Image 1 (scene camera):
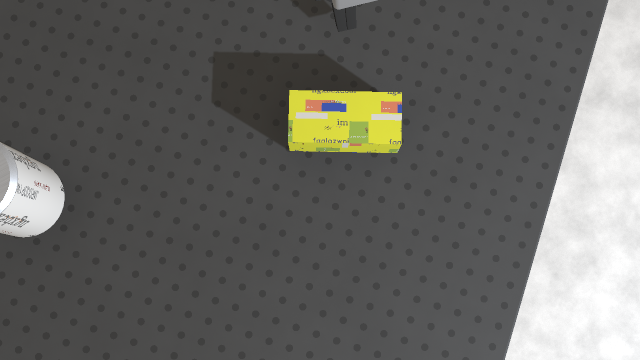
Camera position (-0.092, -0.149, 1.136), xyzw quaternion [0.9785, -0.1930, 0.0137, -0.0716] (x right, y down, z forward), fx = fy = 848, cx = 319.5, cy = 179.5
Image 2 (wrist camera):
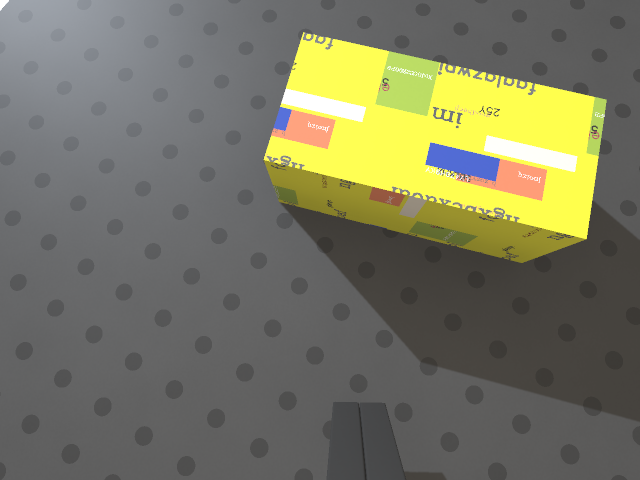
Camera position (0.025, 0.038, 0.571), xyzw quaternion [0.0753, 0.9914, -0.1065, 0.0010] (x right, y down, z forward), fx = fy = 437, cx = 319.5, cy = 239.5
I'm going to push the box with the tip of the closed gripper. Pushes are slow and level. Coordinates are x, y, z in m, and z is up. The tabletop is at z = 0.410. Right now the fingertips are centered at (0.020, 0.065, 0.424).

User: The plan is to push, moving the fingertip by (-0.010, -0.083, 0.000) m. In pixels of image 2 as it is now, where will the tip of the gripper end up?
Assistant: (345, 167)

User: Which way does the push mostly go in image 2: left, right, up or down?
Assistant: up

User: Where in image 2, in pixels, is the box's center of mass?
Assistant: (421, 157)

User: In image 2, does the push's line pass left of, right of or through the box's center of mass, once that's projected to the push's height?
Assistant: Left of it

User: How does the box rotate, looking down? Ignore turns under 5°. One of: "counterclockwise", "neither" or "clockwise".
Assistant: clockwise
